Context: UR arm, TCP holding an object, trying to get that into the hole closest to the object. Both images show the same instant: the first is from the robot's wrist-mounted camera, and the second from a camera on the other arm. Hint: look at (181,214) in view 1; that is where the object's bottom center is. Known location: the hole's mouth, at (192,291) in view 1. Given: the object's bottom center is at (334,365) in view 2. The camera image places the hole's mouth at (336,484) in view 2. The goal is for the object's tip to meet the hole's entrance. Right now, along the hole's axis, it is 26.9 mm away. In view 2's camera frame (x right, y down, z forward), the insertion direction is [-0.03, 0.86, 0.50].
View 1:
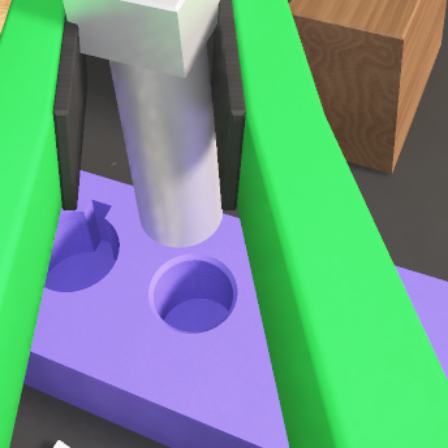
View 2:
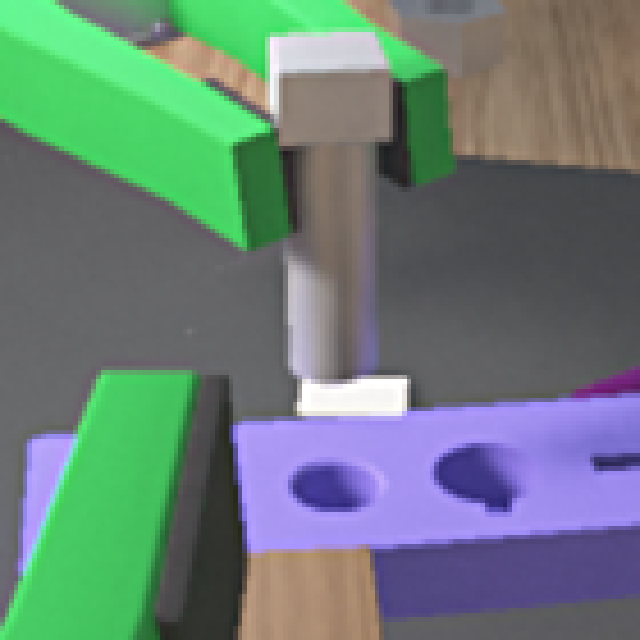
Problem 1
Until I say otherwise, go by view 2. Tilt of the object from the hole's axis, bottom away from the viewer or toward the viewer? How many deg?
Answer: 0°
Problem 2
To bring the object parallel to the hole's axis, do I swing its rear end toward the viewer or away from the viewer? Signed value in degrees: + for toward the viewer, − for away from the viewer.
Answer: 0
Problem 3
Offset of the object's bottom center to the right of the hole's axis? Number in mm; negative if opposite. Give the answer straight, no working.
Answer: 0.0
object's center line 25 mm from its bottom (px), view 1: (168,127)
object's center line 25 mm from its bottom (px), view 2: (331,246)
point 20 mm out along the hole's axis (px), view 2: (335,397)
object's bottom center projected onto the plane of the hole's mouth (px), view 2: (336,484)
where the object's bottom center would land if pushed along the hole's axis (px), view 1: (192,291)
